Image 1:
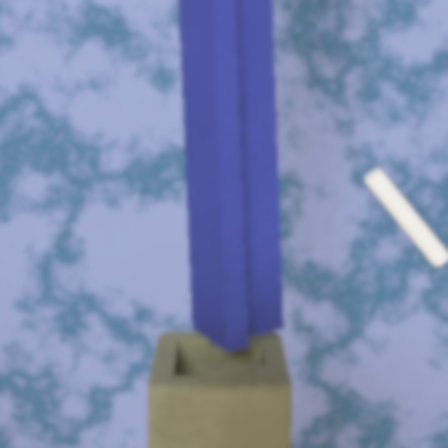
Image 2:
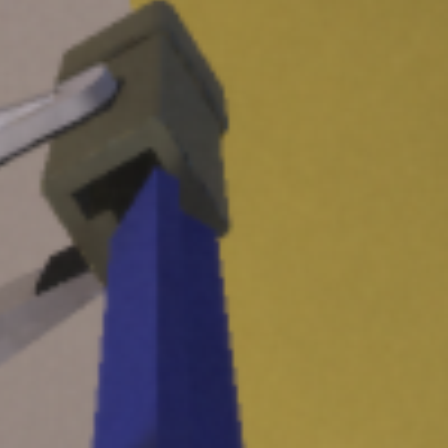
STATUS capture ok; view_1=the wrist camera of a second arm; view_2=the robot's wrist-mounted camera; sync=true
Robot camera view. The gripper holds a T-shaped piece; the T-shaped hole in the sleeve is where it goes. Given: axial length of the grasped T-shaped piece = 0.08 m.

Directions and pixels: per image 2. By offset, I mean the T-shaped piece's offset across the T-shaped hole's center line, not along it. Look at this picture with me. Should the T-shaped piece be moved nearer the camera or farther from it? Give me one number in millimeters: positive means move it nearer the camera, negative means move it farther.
+1.1 mm
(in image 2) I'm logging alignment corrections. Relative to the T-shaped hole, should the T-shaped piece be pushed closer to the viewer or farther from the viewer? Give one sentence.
It should be pushed closer to the viewer.
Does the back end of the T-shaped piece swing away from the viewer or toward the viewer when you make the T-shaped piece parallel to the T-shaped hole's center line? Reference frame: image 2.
away
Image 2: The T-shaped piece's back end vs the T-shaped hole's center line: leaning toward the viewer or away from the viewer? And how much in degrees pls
3 deg toward
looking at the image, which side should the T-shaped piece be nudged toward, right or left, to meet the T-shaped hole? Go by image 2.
left
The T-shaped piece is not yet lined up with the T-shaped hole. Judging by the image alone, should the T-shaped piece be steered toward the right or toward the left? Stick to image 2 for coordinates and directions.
Toward the left
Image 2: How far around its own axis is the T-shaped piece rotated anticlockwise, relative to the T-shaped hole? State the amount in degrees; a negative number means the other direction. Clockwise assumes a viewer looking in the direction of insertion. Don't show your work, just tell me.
27
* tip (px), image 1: [242, 331]
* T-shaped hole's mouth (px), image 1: [219, 356]
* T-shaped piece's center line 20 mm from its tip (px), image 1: [237, 195]
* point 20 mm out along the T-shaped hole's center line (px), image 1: [219, 216]
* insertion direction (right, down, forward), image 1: [0.00, 1.00, 0.10]
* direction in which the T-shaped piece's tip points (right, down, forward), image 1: [0.04, 1.00, 0.06]
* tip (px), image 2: [170, 224]
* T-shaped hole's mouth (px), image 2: [135, 208]
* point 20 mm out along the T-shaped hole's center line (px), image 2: [131, 277]
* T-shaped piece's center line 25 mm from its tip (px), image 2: [173, 305]
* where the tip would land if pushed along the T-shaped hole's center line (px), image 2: [170, 217]
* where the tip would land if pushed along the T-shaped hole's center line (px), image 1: [242, 346]
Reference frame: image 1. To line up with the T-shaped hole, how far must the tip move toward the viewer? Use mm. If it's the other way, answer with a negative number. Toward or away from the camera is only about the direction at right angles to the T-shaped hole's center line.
3.4
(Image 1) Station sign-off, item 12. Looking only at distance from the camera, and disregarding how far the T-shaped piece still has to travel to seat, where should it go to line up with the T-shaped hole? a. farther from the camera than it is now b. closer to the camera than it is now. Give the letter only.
b
